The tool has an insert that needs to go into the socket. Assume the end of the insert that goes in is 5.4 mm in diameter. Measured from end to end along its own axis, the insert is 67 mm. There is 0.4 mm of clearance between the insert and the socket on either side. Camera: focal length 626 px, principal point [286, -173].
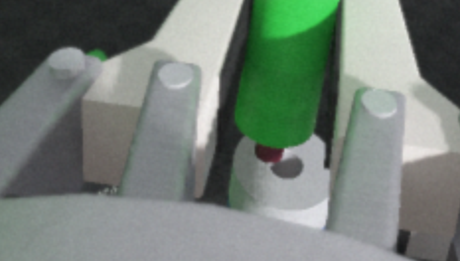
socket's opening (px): [285, 163]
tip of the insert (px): [268, 153]
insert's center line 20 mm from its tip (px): [286, 55]
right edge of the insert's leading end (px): [282, 156]
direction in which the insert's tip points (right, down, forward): [-0.16, 0.97, 0.17]
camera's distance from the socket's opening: 13.1 cm
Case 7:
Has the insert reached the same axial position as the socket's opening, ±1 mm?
yes
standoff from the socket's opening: 0.05 cm
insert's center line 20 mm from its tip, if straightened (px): [283, 64]
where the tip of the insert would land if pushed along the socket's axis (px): [268, 155]
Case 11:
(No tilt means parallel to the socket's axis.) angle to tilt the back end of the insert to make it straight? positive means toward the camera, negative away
+8°
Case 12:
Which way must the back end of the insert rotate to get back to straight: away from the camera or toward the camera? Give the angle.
Toward the camera, 8°
